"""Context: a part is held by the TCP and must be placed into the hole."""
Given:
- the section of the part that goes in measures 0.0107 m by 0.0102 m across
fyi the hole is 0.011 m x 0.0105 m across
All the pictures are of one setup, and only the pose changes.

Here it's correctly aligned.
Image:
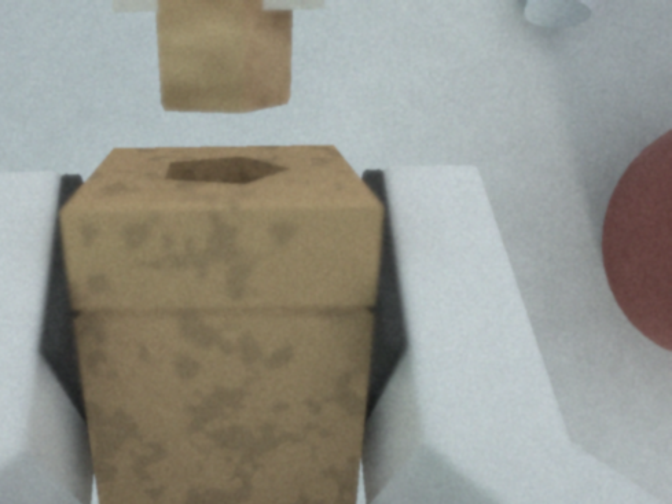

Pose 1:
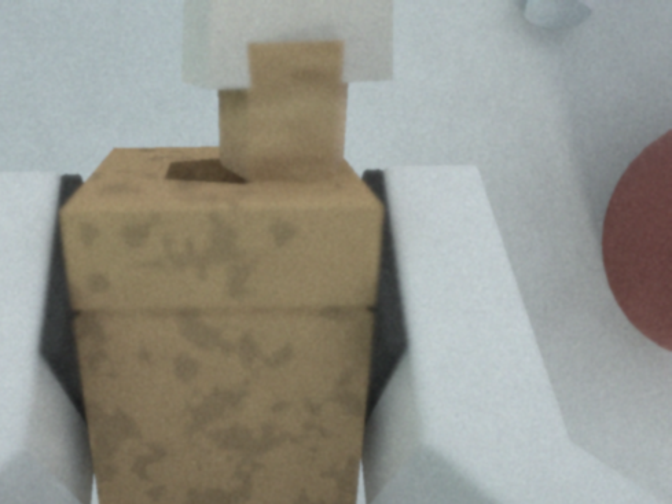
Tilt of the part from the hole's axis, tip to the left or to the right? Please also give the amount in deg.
0 degrees

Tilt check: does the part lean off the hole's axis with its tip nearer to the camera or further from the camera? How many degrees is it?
0 degrees

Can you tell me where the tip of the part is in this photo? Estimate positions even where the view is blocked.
(283,168)

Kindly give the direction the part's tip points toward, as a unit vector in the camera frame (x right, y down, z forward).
[0.01, 0.90, 0.44]

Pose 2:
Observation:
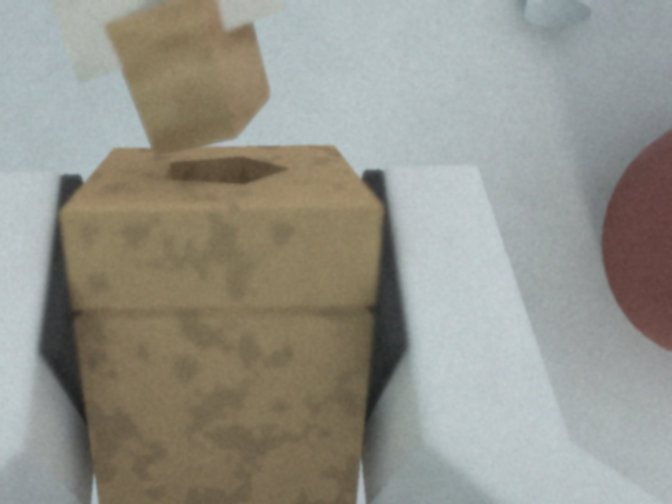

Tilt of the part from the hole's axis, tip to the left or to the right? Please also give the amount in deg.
Right, 16 degrees

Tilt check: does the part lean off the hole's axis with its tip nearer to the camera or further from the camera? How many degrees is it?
Further, 14 degrees

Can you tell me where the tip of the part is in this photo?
(205,122)

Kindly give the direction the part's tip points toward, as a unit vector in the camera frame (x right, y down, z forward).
[0.28, 0.73, 0.62]

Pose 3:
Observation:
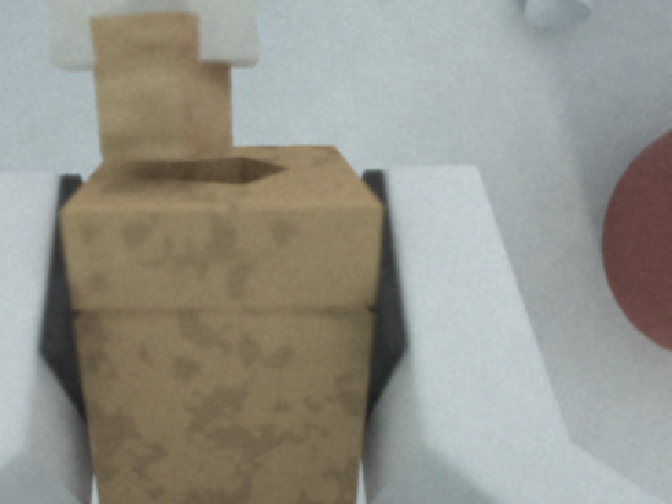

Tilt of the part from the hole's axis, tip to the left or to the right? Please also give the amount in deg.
0 degrees

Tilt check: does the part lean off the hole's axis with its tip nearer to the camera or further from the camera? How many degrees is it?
Nearer, 9 degrees

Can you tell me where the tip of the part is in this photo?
(163,157)

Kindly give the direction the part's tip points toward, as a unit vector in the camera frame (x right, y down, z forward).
[0.03, 0.96, 0.29]

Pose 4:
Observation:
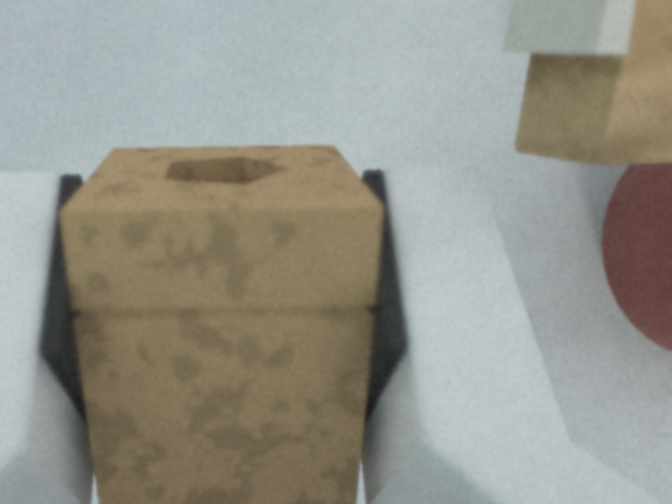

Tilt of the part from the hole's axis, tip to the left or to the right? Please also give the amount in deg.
Left, 1 degree

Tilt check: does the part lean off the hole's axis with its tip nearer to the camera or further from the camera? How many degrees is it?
Nearer, 2 degrees

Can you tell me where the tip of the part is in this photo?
(591,153)

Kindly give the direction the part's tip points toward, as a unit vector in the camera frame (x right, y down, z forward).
[0.00, 0.91, 0.41]

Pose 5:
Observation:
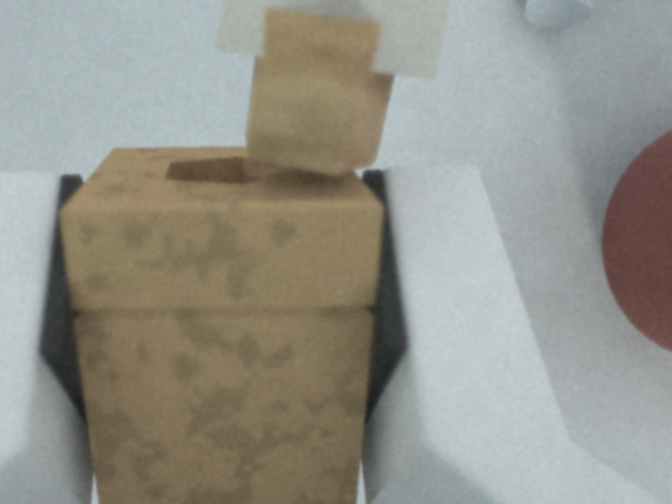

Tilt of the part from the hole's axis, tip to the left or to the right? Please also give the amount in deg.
Left, 8 degrees

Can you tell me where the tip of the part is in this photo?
(303,157)

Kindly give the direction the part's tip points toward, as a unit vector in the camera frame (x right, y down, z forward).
[-0.12, 0.89, 0.44]

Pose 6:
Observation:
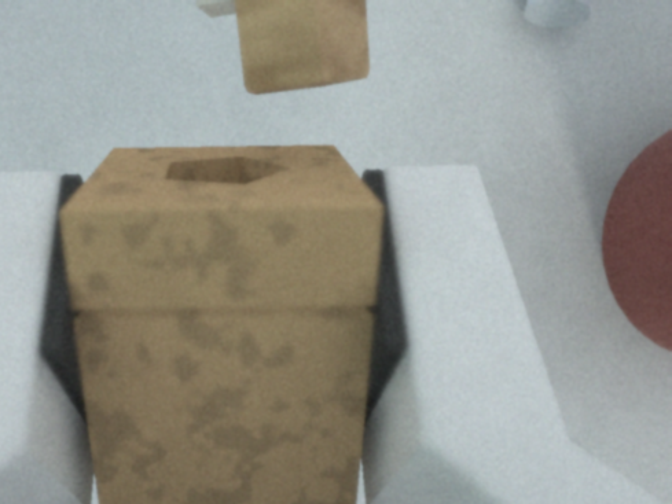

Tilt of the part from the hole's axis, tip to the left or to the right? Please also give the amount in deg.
Right, 7 degrees

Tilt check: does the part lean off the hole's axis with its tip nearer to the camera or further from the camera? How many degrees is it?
Nearer, 8 degrees

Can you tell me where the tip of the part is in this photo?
(302,86)

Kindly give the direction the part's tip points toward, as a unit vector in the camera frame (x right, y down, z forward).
[0.12, 0.95, 0.30]

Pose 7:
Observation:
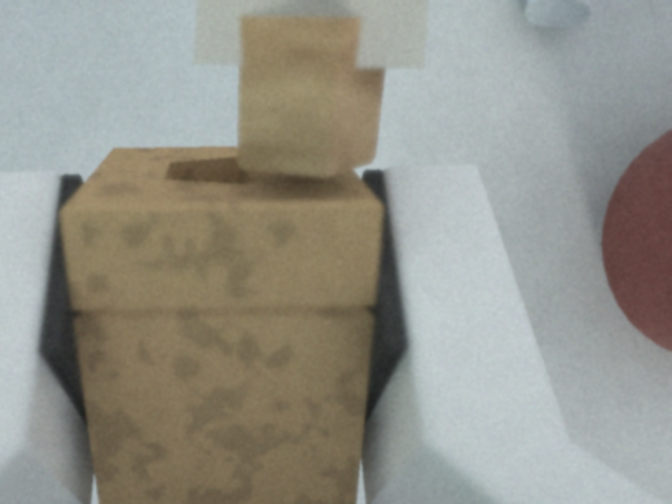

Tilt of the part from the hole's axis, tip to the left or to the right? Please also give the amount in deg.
Left, 2 degrees

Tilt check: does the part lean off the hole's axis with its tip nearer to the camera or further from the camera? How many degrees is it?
0 degrees

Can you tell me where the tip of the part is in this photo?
(299,161)

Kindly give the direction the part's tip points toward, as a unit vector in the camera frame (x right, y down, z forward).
[-0.01, 0.90, 0.44]
